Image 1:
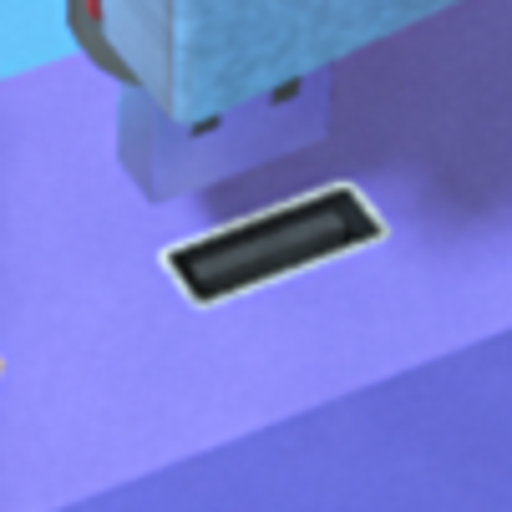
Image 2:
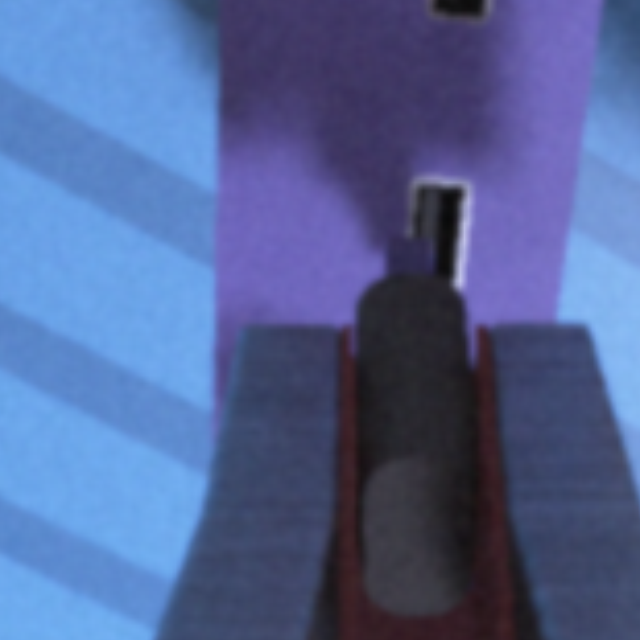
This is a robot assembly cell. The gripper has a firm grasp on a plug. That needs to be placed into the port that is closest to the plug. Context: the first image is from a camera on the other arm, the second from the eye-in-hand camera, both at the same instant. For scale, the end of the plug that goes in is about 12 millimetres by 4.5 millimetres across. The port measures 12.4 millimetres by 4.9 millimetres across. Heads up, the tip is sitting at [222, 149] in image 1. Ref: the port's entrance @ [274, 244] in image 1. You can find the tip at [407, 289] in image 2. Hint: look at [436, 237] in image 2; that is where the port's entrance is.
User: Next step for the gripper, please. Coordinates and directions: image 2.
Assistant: Tilt the plug's back end 5 degrees left and 3 degrees away from the camera, pivoting on its tip. Roll it 4 degrees clockwise, as seen from its back end. Shift the plug 2 mm right and 2 mm toward the camera. Then push it straight in.
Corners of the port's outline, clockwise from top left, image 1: [163, 254], [346, 185], [385, 234], [199, 305]
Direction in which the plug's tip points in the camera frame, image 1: [-0.01, 0.71, 0.71]
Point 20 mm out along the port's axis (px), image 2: [422, 353]
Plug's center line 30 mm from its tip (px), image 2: [415, 475]
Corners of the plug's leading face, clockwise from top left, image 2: [384, 236], [431, 235], [430, 341], [384, 341]
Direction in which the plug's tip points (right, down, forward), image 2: [0.02, -0.57, 0.82]
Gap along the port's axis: 7 mm
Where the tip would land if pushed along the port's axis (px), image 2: [412, 252]
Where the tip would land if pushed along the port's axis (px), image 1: [228, 233]

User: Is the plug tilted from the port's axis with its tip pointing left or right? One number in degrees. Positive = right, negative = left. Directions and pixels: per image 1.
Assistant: -5

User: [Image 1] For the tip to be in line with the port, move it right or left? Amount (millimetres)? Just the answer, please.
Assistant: Right, 3 mm

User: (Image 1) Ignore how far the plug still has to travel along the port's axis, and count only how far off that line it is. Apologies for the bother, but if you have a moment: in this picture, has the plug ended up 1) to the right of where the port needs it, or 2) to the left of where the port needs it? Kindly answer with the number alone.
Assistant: 2
